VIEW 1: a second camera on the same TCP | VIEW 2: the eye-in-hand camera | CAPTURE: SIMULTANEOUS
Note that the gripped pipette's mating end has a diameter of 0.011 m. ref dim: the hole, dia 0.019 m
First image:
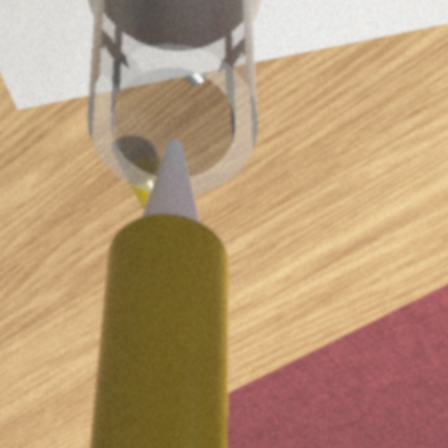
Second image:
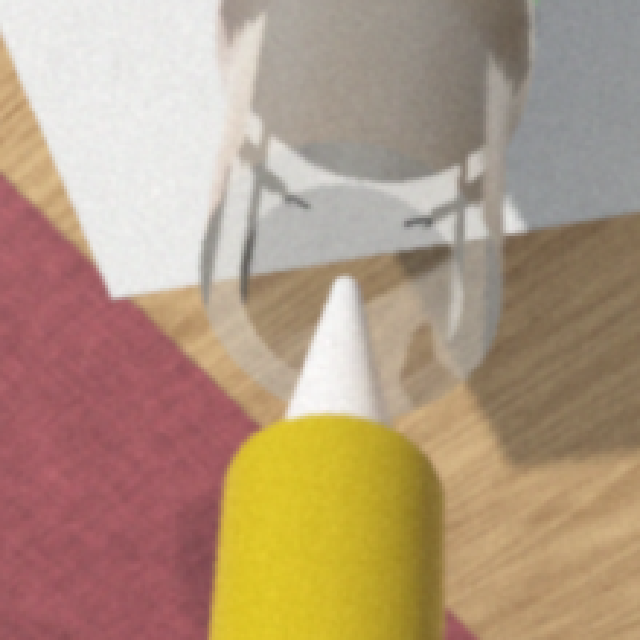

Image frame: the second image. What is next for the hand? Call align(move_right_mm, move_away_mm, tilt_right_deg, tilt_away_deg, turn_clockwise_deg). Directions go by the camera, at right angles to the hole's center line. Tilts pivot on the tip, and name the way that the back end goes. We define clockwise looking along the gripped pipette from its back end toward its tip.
align(0.4, 1.6, -2, -2, 0)
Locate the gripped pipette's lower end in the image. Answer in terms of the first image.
[174, 145]
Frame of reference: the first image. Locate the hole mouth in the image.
[173, 126]
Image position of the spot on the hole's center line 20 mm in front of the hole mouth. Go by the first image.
[172, 223]
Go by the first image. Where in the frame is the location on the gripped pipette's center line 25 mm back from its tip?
[168, 265]
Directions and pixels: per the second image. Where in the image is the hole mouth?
[351, 292]
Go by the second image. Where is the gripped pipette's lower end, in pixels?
[346, 289]
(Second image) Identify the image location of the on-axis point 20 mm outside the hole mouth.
[334, 452]
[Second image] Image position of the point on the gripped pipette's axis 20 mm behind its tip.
[337, 460]
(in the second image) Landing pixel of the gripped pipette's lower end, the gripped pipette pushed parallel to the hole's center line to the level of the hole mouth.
[348, 273]
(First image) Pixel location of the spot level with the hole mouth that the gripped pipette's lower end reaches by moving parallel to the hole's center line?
[174, 136]
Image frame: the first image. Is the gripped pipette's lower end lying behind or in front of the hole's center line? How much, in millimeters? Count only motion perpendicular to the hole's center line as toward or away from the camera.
2 mm behind
